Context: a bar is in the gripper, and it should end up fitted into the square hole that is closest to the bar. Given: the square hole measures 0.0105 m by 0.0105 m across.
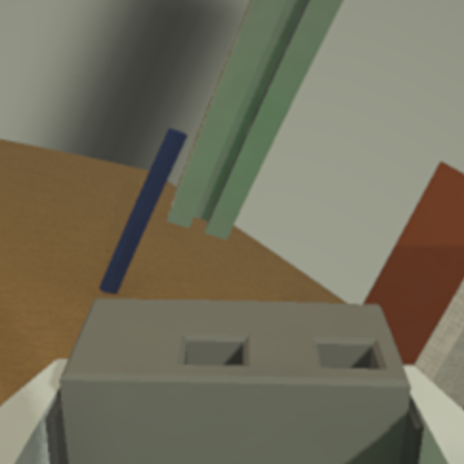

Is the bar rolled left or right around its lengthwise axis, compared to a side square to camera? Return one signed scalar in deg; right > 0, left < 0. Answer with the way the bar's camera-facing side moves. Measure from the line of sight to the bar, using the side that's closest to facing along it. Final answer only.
6.8
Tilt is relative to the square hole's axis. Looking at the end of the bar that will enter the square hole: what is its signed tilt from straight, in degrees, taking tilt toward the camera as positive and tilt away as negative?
-28.6°
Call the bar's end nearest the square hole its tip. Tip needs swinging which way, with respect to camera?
Toward the camera.
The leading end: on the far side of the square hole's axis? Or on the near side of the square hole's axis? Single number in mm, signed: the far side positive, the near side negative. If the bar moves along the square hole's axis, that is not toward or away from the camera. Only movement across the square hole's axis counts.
-0.8
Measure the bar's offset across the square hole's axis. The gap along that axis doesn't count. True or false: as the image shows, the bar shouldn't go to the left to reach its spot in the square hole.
True
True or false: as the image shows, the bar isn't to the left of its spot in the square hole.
False
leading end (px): (201, 209)
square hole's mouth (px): (214, 349)
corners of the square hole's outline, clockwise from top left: (187, 336), (243, 337), (243, 363), (183, 362)
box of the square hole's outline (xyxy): [183, 336, 243, 363]
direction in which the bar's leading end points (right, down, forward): [-0.32, 0.49, 0.81]
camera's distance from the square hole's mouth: 13.8 cm
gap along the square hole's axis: 26.0 mm
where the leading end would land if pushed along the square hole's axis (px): (201, 351)
